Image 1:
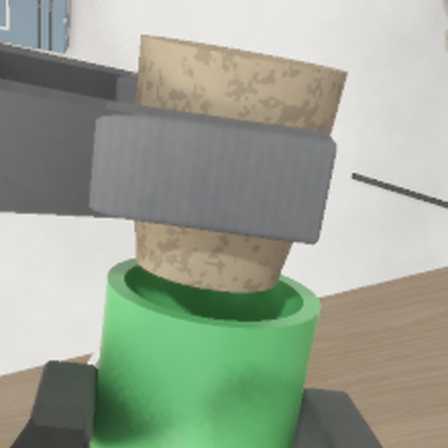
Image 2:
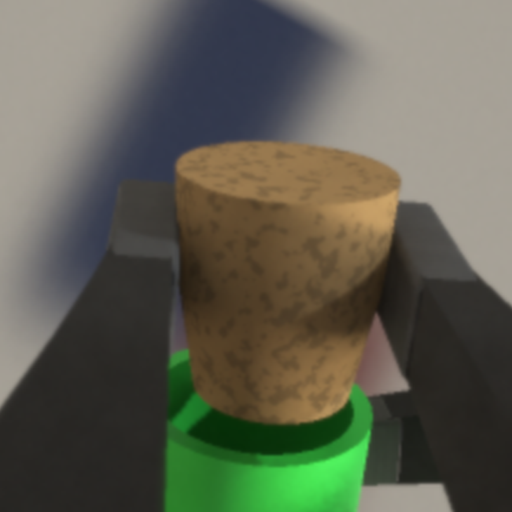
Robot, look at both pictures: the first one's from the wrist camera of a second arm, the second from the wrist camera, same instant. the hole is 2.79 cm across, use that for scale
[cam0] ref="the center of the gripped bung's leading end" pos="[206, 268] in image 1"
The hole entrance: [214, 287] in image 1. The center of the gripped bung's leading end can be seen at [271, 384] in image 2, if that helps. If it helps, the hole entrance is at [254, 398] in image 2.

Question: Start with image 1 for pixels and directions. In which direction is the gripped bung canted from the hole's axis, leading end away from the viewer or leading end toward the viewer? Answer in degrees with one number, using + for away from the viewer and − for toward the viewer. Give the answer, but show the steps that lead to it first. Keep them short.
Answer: If it were straight, the gripped bung would be seen about 73° from end-on
It's seen about 75° from end-on
Its tail end leans 75 - 73 = 2° away from the viewer, so its leading end points toward the viewer
So: -2

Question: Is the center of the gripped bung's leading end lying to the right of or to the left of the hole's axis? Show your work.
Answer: Leading end at [206, 268], hole at [214, 287]
Gap along the axis ≈ 3.4 mm
Pushed straight in, it lands at [203, 290]
Its miss has a component of 10.2 px to the left
Scale that way ≈ 6.52 px/mm
Offset = 10.2 / 6.52 = 1.6 mm
So: left

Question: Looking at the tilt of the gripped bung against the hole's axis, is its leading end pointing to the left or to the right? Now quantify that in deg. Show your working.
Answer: Leading end at [206, 268]
30 mm back along its center line: [243, 58]
If it were straight, that would be at [237, 57]
The difference has a component of 6.2 px to the right
At about 7.31 px/mm, that's 6.2 / 7.31 = 0.8 mm
Its tail end leans asin(0.8 / 30) = 2° that way, so its leading end points to the left
So: left, 2°
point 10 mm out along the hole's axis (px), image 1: [223, 224]
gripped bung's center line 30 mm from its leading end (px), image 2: [287, 174]
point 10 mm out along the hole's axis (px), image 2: [262, 335]
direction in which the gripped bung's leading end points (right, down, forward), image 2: [-0.06, 0.94, 0.32]
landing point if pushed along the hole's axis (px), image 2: [268, 405]
